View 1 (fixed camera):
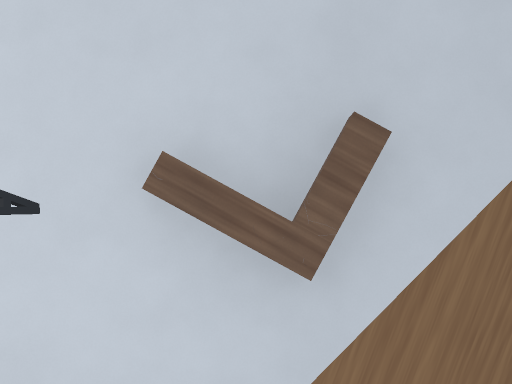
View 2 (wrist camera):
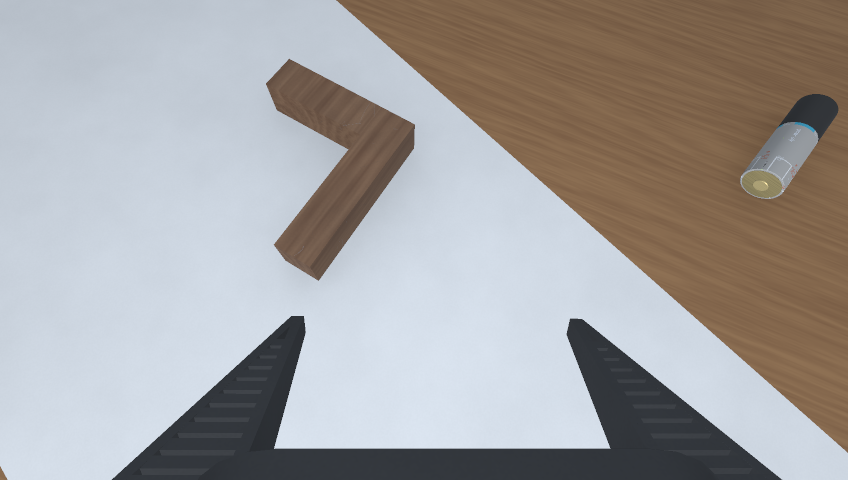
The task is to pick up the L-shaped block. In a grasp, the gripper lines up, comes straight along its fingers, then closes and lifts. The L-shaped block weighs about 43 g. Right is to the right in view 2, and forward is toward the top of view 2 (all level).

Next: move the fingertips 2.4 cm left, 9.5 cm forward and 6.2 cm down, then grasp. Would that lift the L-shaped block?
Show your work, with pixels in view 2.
Open fingertips: (301, 168) and (464, 171)
Their height above the table: 1.0 cm
Way in: clear.
The fingers overlap it by 2.3 cm from their tips.
Width at the pads: 2.9 cm
Once gripped, the pads press on it head-on.
Weight: about 43 g
Center of mass: (341, 157)
The pads can hold that.
Answer: Yes.
